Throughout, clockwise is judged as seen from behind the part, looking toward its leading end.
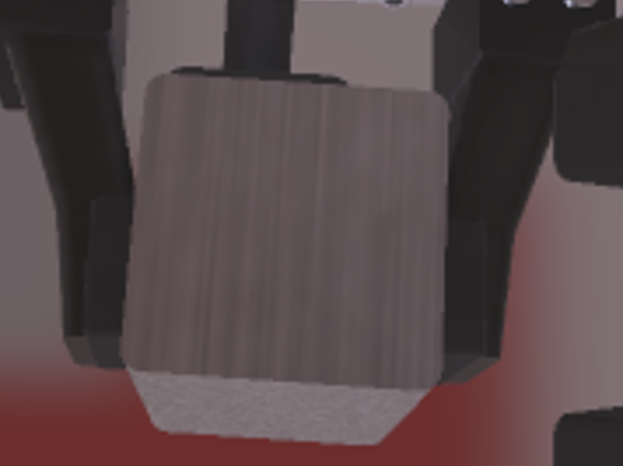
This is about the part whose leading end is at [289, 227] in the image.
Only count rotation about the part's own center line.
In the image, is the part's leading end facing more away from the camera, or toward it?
toward
